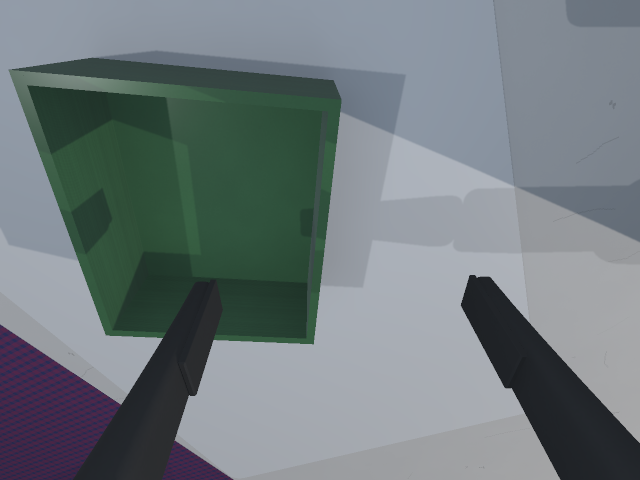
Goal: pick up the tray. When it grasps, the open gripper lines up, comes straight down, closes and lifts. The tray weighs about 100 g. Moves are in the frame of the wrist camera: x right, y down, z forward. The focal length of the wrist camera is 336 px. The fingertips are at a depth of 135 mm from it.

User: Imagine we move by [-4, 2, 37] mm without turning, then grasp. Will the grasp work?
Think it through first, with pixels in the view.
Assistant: Open fingertips: [234, 286] and [425, 282]
Their height above the table: 31 mm
Way in: clear.
The fingers overlap it by 16 mm from their tips.
Width at the pads: 4 mm
Once gripped, the pads press on it head-on.
Weight: about 100 g
Center of mass: [216, 208], 59 mm horizontally from the middle of where it's gripped
The pads can hold that.
Answer: Yes
